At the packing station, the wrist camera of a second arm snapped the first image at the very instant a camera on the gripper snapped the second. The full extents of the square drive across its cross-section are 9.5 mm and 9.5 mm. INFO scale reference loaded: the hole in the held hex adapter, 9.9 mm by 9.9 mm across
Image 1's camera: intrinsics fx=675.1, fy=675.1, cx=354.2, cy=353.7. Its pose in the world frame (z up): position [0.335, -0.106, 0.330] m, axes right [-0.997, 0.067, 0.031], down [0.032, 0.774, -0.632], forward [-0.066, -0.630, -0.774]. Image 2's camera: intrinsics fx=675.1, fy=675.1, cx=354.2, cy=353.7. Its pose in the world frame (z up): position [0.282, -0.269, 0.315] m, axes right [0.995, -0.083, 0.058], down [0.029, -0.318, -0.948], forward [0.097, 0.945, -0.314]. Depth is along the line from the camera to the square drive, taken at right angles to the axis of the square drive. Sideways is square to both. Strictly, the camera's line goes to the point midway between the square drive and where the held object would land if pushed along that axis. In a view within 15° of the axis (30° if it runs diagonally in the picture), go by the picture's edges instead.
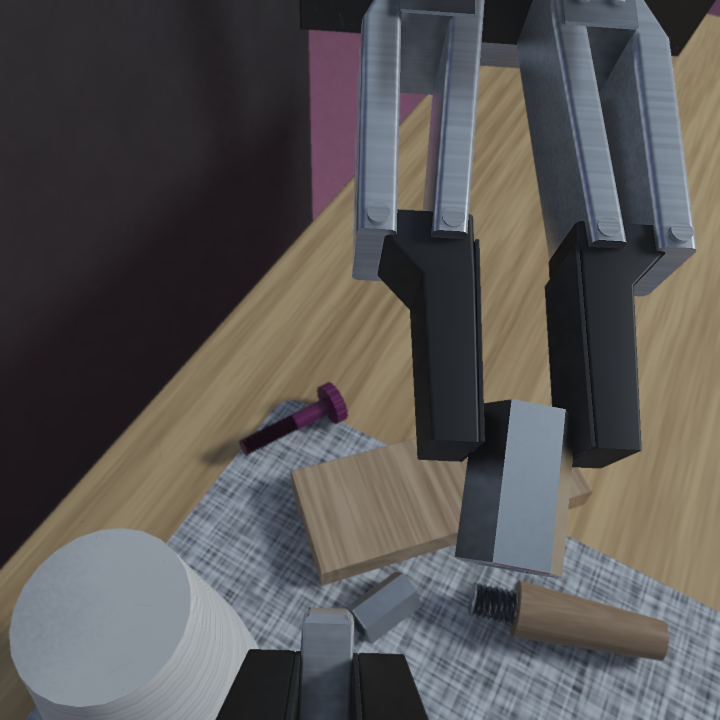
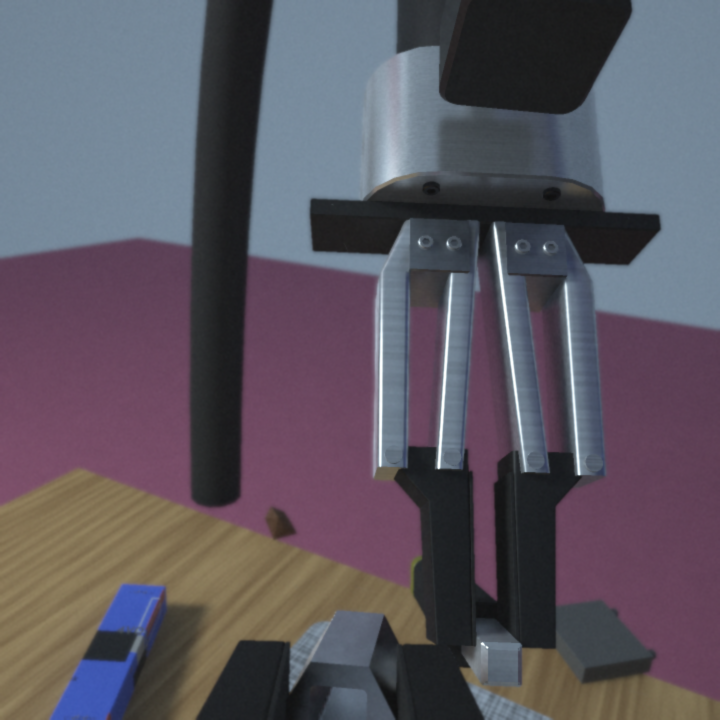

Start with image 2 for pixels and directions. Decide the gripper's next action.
Tilt the held hex adapter's back end 10° to the right, pivoting on its leading end. Move the held hex adapter 27.5 mm to the right and 18.9 mm away from the viewer. Then guide it straight on.
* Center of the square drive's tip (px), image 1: (328,611)
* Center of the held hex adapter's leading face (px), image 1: (508,568)
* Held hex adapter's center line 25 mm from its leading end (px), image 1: (522,438)
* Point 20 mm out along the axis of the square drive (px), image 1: (333,502)
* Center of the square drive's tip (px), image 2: (502,665)
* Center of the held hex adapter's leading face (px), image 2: (359,653)
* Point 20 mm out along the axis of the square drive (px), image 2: (526,694)
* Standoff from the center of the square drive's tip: 9.3 mm
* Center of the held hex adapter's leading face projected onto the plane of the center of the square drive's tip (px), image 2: (358,642)
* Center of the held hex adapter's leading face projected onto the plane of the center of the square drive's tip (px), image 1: (508,621)
